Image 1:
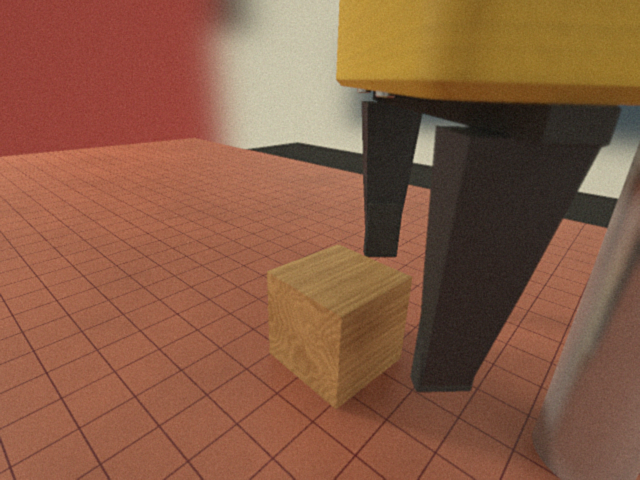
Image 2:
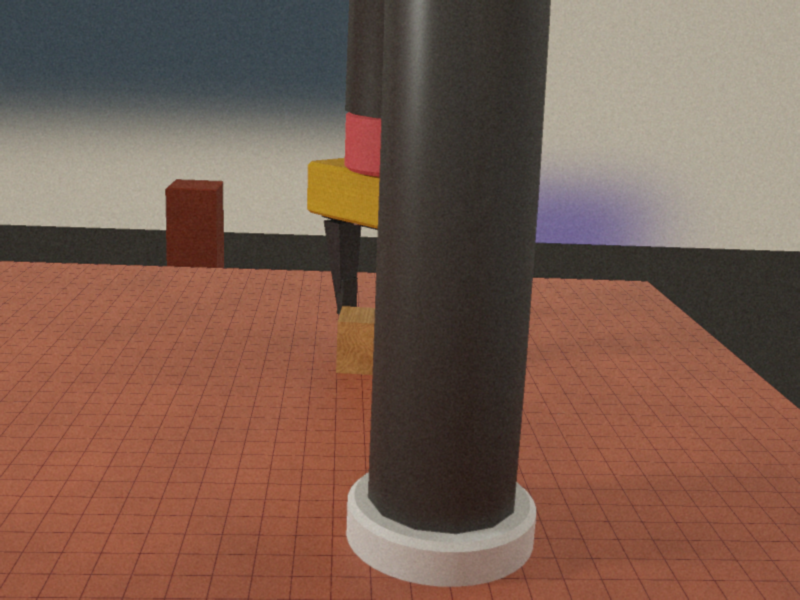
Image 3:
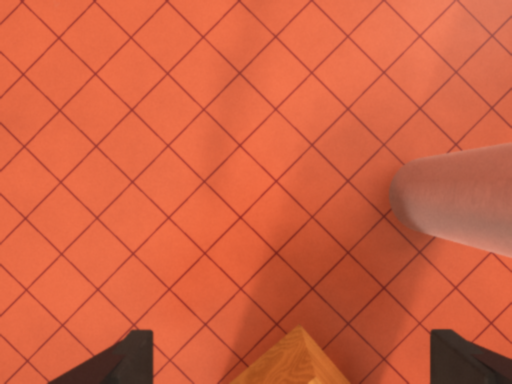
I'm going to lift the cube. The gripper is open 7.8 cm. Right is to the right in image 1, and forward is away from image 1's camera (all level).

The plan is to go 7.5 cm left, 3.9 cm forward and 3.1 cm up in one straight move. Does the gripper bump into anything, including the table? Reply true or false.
true
